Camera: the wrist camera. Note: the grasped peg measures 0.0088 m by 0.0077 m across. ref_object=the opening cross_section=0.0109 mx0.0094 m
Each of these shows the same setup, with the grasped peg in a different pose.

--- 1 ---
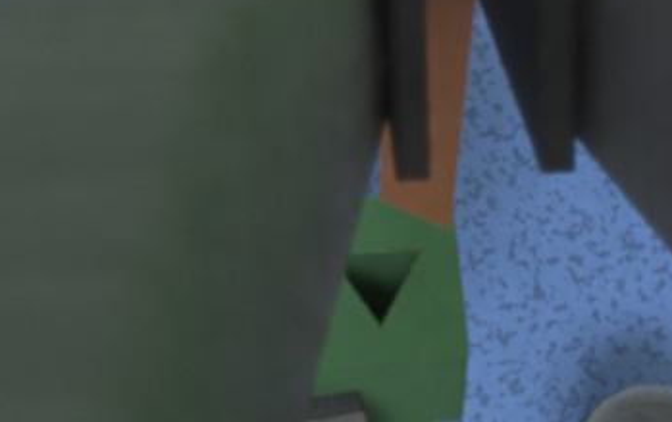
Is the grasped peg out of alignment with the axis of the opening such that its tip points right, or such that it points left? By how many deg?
Left, 1°
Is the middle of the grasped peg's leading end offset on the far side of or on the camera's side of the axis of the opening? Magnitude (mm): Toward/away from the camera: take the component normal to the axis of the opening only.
Far side, 5.0 mm
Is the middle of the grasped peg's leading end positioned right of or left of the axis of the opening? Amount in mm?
Right, 5.3 mm
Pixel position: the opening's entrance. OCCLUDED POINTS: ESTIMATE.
[377, 275]
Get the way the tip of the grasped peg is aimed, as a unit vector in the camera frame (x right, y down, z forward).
[-0.01, 0.65, 0.76]

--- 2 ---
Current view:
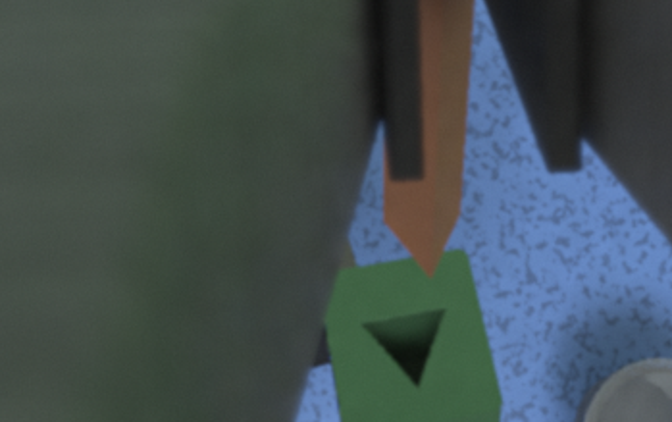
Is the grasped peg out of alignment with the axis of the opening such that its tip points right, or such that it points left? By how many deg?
Left, 2°
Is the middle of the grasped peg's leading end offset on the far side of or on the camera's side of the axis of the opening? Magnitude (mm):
Far side, 0.4 mm
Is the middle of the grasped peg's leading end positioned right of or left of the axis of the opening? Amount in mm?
Right, 2.2 mm
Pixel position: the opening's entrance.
[408, 338]
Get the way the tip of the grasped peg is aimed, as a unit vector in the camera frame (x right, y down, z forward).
[0.00, 0.72, 0.69]

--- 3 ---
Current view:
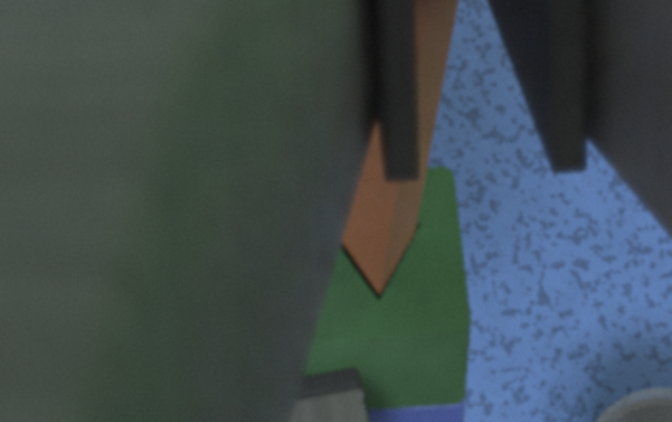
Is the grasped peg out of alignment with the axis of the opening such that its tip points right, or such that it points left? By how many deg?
Left, 6°
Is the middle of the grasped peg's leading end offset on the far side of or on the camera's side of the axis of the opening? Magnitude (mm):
Camera's side, 1.8 mm
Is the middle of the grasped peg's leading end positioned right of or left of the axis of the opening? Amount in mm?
Right, 0.1 mm
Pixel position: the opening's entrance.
[375, 249]
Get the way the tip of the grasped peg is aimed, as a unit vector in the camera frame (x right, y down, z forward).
[-0.09, 0.75, 0.66]

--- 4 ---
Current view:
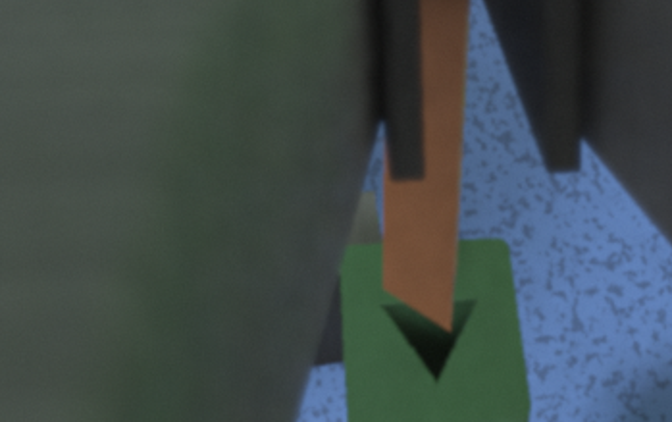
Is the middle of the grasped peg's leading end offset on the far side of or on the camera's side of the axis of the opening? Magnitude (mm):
Far side, 0.3 mm
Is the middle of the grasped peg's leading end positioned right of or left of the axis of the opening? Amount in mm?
Left, 0.4 mm
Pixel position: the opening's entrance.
[431, 327]
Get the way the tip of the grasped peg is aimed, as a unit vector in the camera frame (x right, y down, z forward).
[0.00, 0.82, 0.58]

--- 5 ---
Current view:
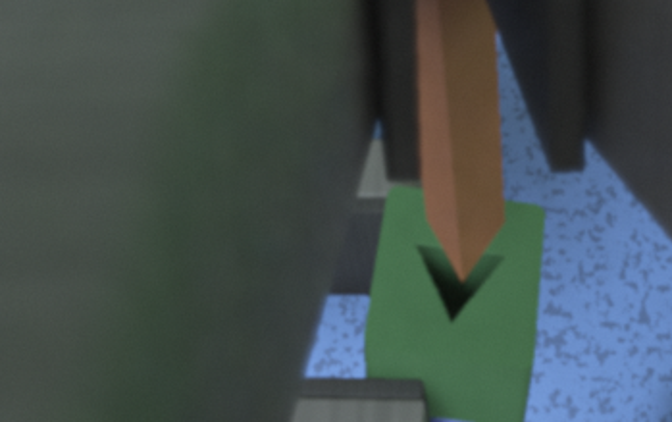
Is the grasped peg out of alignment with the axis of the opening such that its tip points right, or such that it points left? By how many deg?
Right, 5°
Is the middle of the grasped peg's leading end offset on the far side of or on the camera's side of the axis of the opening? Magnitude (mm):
Camera's side, 2.6 mm
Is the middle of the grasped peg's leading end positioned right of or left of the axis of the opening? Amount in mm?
Right, 0.6 mm
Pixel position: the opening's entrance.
[457, 273]
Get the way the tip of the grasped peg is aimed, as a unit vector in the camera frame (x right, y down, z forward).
[0.09, 0.73, 0.68]

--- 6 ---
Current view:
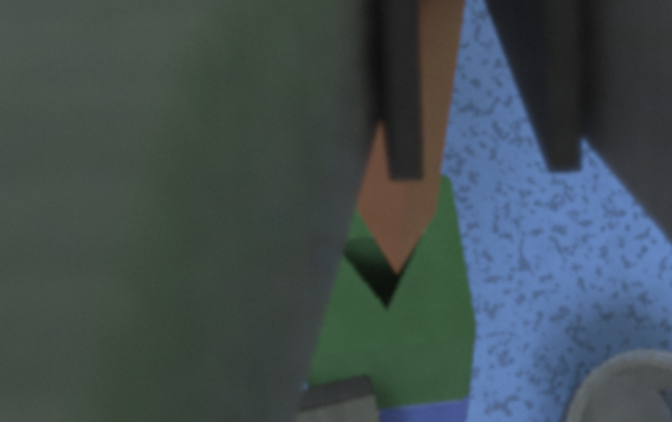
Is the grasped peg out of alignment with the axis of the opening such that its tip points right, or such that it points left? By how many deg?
Left, 3°
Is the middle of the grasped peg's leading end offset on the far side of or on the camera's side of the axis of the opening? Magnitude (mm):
Camera's side, 1.1 mm
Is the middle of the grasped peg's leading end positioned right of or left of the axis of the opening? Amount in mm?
Right, 1.8 mm
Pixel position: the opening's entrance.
[380, 259]
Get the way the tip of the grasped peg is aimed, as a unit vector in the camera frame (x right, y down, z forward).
[-0.05, 0.71, 0.70]

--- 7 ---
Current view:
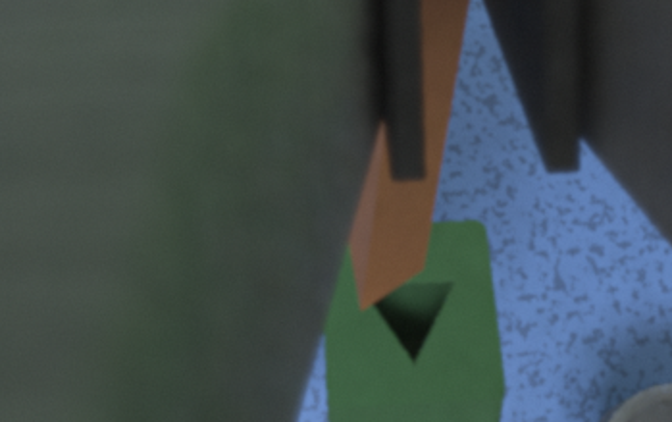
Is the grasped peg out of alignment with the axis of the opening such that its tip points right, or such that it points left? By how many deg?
Left, 5°
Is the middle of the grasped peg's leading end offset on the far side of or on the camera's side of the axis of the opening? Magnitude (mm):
Camera's side, 0.2 mm
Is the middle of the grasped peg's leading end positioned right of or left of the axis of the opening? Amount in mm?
Left, 3.7 mm
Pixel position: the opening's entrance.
[409, 309]
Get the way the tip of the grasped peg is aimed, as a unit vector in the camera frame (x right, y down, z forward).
[-0.08, 0.78, 0.62]

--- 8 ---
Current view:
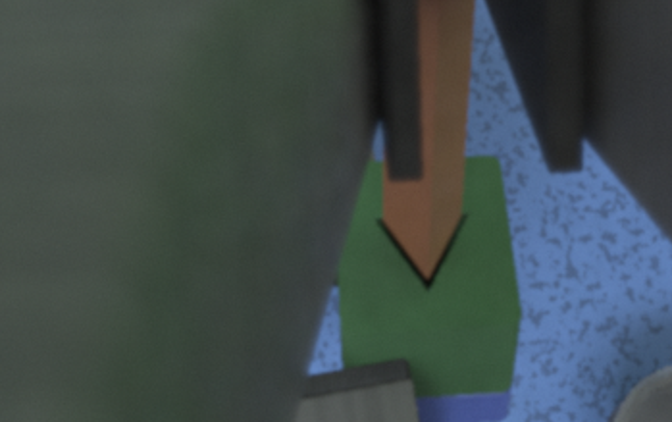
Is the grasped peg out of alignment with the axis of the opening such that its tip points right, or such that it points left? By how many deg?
0°
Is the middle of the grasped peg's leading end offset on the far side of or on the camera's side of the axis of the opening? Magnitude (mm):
0.0 mm
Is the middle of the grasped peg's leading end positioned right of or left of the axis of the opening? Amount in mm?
0.0 mm
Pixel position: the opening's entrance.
[423, 239]
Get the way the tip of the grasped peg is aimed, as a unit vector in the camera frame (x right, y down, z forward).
[0.00, 0.72, 0.69]
